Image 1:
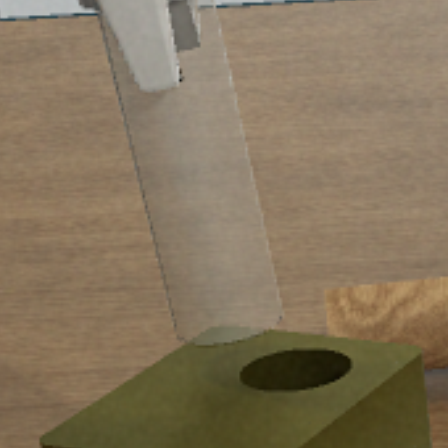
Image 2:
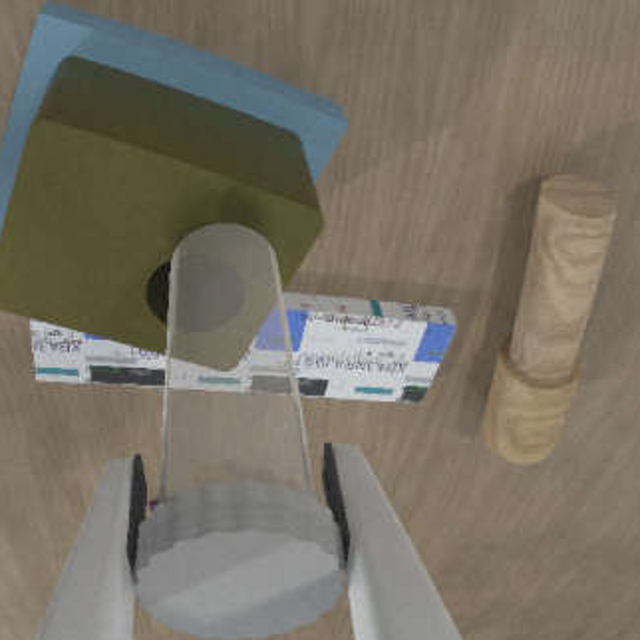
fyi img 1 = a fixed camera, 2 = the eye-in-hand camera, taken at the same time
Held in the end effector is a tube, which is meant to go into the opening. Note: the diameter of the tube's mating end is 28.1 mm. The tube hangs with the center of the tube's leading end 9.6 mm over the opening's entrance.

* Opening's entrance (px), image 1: [295, 369]
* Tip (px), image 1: [230, 327]
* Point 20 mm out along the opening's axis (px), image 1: [286, 296]
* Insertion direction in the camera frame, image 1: [0.06, 0.90, 0.43]
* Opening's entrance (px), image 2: [195, 294]
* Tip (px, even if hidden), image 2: [224, 267]
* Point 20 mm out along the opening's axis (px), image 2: [195, 341]
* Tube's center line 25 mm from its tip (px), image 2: [227, 324]
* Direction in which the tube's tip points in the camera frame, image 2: [0.02, -0.70, 0.71]
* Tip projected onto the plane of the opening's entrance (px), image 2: [222, 246]
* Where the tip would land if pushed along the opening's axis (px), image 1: [235, 361]
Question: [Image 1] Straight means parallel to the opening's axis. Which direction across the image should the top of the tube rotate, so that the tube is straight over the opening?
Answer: Right
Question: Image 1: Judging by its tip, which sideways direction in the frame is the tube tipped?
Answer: Right
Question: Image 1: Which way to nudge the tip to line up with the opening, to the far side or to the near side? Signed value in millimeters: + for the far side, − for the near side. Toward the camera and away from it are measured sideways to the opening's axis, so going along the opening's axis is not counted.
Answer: -11.0
